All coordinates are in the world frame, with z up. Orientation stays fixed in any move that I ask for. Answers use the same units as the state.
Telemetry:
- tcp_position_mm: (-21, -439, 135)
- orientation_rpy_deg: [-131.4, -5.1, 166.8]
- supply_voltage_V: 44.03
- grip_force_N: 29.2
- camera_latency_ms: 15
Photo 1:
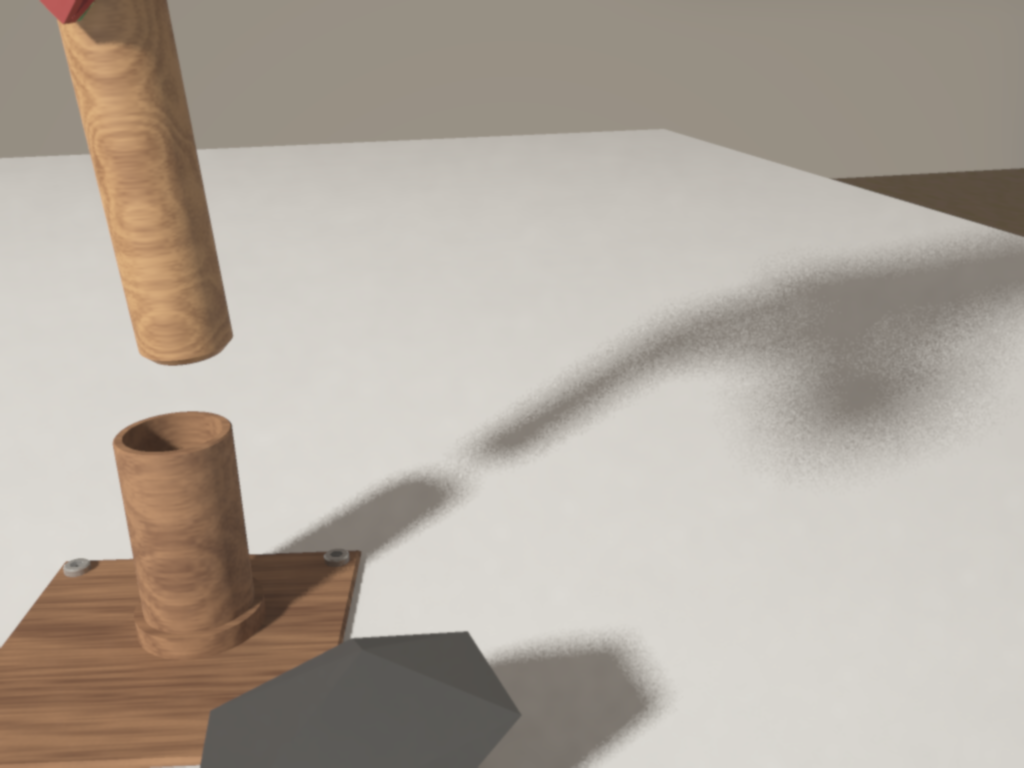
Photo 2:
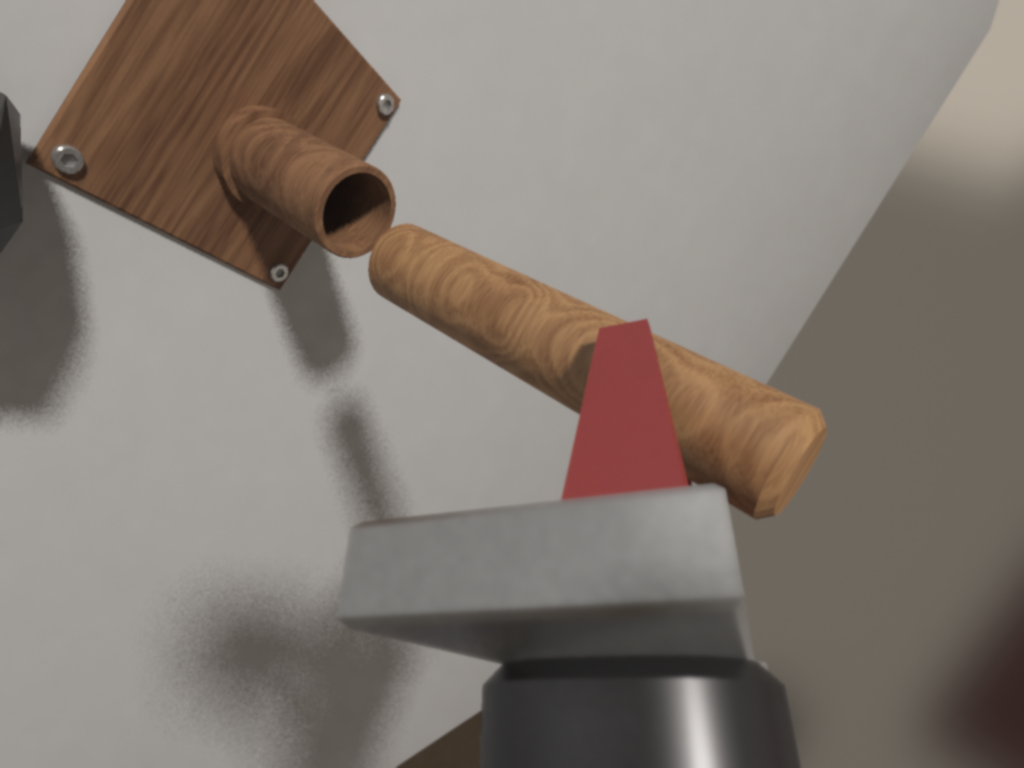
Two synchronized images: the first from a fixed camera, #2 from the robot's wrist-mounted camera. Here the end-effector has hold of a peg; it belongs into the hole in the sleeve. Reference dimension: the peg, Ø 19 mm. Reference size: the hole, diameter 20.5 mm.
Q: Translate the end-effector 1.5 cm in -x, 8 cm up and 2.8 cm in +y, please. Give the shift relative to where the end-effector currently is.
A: (-15, 28, 80)
